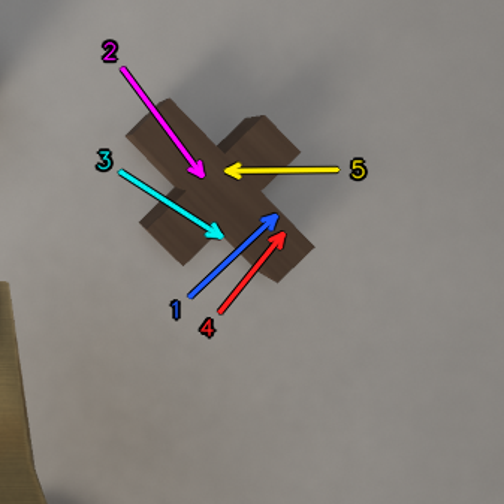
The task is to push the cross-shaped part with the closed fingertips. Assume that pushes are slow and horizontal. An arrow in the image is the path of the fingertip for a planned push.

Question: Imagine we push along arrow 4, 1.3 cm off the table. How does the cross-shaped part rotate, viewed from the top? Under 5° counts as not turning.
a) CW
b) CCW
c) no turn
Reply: b
